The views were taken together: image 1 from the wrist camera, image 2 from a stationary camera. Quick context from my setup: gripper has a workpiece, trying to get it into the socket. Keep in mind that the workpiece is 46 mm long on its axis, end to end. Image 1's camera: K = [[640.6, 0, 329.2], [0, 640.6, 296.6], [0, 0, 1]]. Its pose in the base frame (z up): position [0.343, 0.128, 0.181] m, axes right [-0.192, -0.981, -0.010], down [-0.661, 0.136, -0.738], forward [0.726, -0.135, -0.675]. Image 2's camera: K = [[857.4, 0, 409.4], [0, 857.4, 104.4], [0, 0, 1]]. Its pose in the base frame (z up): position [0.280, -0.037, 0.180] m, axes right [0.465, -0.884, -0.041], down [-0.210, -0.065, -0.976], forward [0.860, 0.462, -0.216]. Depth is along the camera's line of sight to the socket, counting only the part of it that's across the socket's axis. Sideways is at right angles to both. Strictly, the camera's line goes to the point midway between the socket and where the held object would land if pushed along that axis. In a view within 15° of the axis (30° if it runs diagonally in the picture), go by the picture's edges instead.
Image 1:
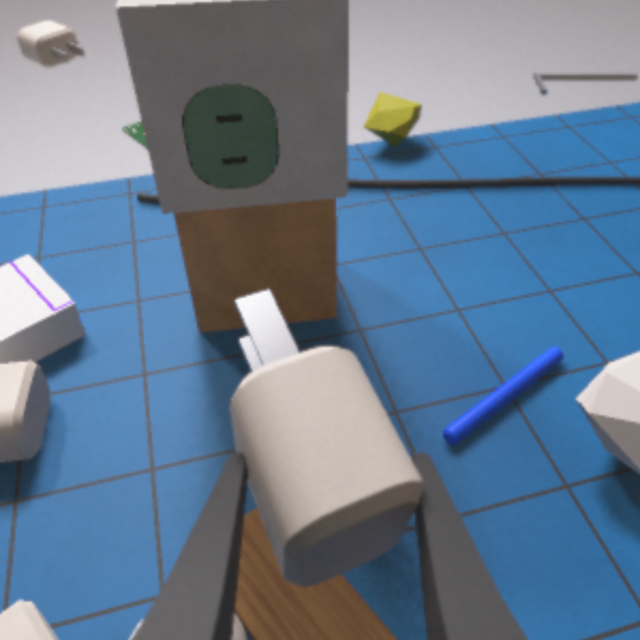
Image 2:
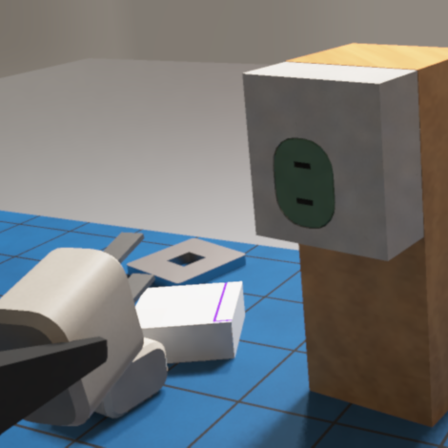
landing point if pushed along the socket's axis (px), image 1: x=237, y=132
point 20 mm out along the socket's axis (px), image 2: x=264, y=201
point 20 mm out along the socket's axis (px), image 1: x=234, y=179
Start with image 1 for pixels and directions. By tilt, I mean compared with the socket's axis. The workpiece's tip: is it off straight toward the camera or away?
Toward, by 11°.
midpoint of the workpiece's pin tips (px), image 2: x=139, y=255
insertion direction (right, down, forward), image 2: [0.51, -0.21, 0.84]
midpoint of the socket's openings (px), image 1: x=232, y=140
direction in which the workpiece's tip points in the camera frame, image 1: [-0.40, -0.75, 0.53]
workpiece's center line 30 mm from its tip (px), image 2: x=72, y=328
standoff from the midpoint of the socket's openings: 72.1 mm
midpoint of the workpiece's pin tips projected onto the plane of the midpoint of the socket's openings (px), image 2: x=307, y=178
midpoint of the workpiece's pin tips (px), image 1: x=253, y=316
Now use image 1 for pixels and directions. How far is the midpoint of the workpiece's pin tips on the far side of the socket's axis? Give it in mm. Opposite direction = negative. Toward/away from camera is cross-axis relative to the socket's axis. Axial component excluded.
-2.2
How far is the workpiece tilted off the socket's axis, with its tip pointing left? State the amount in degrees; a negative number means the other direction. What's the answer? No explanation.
16
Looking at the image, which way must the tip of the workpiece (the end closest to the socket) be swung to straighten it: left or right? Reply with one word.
right
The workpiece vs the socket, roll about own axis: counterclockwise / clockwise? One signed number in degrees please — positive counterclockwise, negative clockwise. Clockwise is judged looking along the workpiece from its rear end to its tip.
-1
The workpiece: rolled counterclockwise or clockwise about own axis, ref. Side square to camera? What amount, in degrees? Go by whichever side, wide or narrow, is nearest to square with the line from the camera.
clockwise, 12°
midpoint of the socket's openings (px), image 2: x=303, y=183
